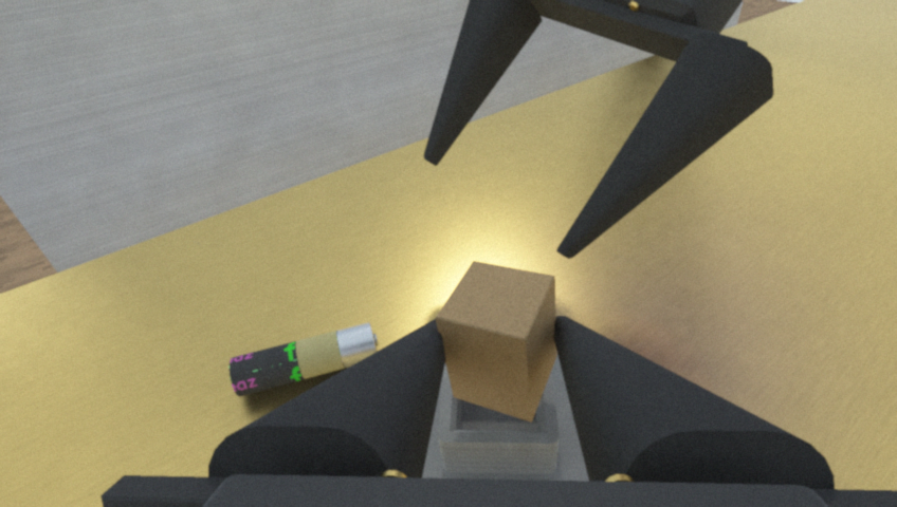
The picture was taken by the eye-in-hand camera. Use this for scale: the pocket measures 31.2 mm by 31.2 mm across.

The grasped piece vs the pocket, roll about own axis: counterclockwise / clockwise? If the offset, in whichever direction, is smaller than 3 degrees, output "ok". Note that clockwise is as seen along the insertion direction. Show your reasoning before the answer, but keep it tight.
Across its lower end, its midline runs from [471, 367] to [543, 388]
Matched to the pocket, that would run from [467, 379] to [545, 375]
So it's rolled about 22° clockwise
So: clockwise
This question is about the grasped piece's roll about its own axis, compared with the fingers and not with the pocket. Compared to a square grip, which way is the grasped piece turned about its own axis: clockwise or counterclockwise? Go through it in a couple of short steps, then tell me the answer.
Across its lower end, its midline runs from [471, 367] to [543, 388]
Square in the fingers, that would run from [467, 379] to [545, 375]
So it's rolled about 22° clockwise
So: clockwise
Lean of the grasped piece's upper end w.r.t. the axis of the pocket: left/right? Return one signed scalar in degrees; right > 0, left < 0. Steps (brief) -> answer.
Lower end at [506, 377]
30 mm back along its center line: [499, 320]
If it were straight, that would be at [505, 320]
The difference has a component of 6.1 px left
At about 3.01 px/mm, that's 6.1 / 3.01 = 2.0 mm
Its upper end leans asin(2.0 / 30) = 4° that way, so its lower end points right
So: -4
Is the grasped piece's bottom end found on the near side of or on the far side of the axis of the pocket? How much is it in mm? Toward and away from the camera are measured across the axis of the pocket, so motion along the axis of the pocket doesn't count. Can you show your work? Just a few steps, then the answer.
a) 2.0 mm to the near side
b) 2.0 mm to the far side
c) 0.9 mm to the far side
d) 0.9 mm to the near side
Lower end at [506, 377], pocket at [497, 391]
Gap along the axis ≈ 11.1 mm
Pushed straight in, it lands at [506, 395]
Its miss has a component of 4.4 px to the near side
Scale that way ≈ 2.18 px/mm
Offset = 4.4 / 2.18 = 2.0 mm
So: a
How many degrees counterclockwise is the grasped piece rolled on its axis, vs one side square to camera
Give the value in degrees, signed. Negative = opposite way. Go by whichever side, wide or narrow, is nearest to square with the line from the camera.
-26
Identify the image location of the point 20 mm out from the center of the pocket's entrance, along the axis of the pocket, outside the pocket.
[496, 357]
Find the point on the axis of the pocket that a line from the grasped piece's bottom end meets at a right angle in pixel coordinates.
[496, 373]
